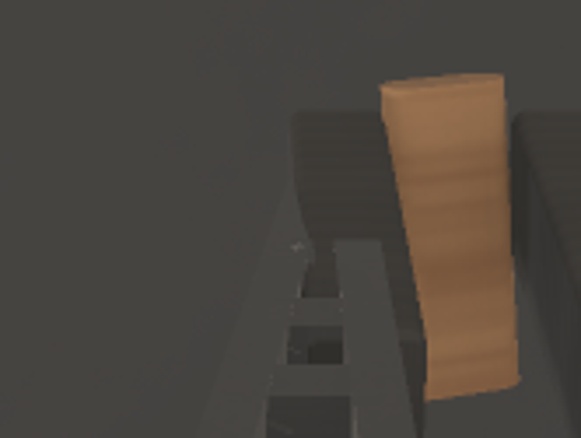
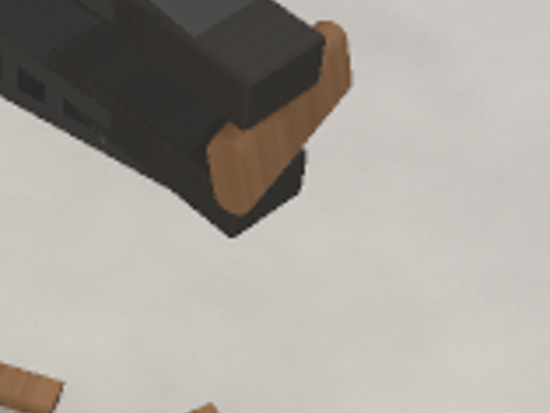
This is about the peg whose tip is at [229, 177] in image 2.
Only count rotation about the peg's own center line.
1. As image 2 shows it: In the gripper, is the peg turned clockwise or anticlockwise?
Anticlockwise
